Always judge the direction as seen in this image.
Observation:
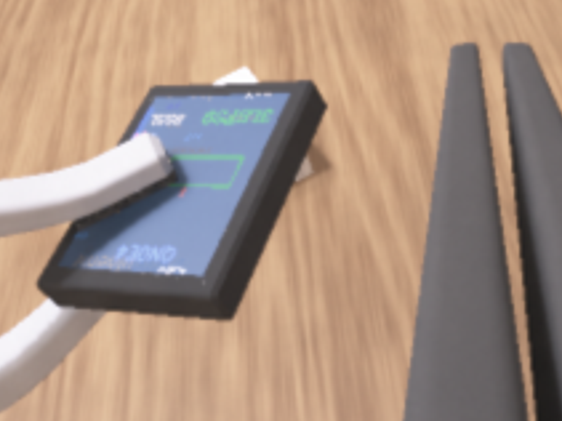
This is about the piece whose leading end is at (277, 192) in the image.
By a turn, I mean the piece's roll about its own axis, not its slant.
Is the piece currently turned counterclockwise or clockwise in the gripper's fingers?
counterclockwise
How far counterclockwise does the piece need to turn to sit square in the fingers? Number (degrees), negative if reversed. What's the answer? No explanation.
-10
